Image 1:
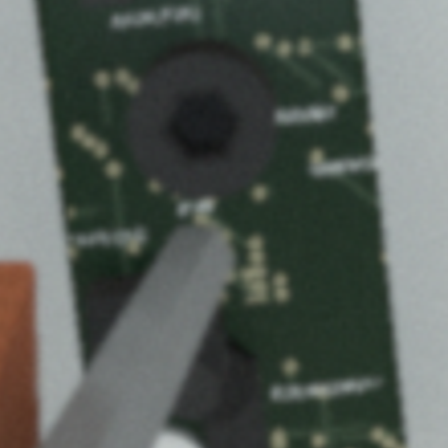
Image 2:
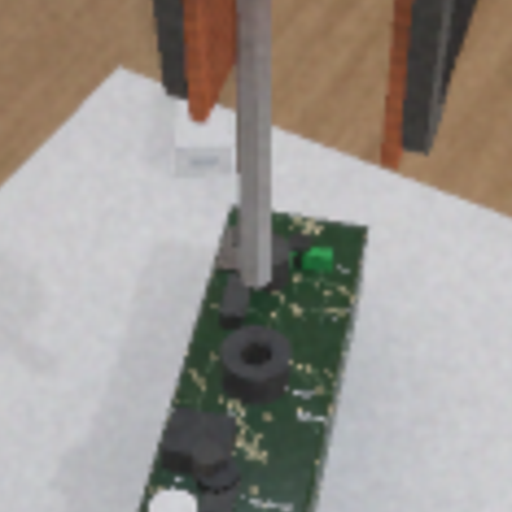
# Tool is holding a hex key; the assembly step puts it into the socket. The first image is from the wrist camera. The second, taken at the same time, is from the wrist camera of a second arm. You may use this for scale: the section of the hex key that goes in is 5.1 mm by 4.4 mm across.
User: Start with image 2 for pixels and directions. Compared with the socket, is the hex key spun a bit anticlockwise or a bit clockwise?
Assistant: clockwise
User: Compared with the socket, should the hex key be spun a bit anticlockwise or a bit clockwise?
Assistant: anticlockwise
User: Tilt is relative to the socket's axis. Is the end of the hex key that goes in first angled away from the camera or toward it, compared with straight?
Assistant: toward
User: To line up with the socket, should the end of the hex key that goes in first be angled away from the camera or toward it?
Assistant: away
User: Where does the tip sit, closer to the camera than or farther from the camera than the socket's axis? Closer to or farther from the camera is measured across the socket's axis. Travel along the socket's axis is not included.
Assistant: closer
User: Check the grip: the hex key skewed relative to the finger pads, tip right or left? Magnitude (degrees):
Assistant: right, 3 degrees
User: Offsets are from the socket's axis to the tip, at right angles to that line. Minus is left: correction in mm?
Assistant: 1 mm
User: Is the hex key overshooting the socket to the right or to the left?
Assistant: left
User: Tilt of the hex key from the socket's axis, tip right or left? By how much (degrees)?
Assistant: right, 2 degrees
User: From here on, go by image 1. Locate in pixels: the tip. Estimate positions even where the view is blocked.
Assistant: [197, 258]
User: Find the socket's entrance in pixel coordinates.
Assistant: [202, 127]
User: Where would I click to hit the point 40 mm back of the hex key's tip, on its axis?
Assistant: [109, 425]
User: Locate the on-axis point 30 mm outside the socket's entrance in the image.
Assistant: [184, 222]
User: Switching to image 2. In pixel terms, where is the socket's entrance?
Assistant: [256, 352]
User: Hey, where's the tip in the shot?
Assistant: [255, 278]
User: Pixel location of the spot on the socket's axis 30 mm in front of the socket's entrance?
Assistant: [262, 226]
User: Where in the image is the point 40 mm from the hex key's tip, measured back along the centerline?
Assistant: [252, 62]
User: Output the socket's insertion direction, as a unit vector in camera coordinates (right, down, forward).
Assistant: [-0.04, 0.68, 0.73]
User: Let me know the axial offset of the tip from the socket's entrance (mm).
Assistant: 23 mm
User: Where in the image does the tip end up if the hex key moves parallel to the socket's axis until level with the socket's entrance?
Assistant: [251, 372]
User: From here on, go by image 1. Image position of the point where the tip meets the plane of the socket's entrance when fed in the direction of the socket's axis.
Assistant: [209, 180]
